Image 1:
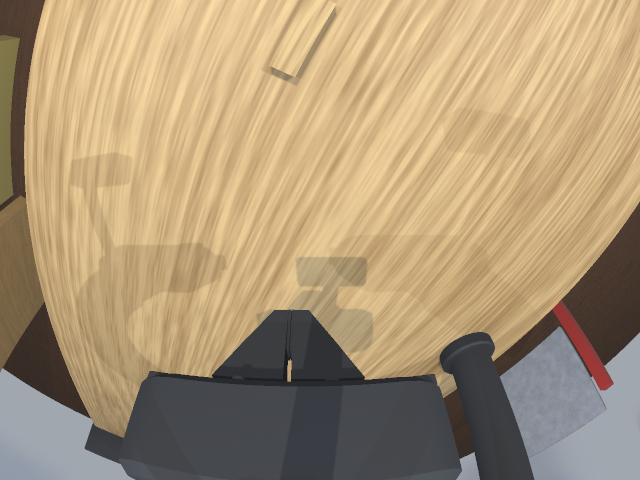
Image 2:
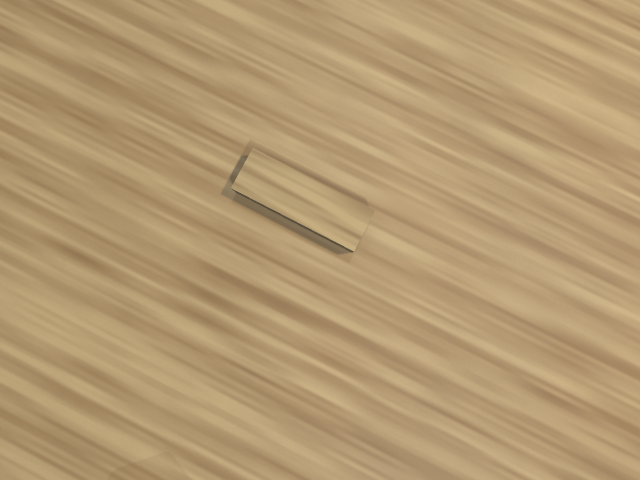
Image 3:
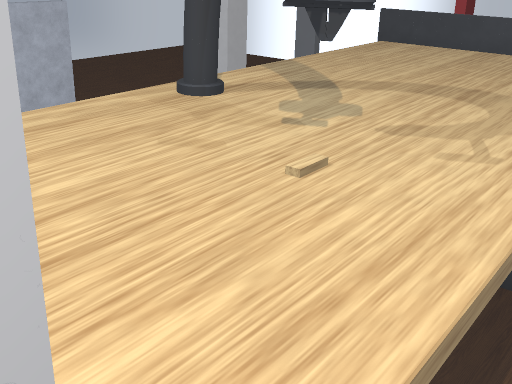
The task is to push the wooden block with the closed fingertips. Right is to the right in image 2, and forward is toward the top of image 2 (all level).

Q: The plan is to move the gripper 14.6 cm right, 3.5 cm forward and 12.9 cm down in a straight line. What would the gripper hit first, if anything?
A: Nothing
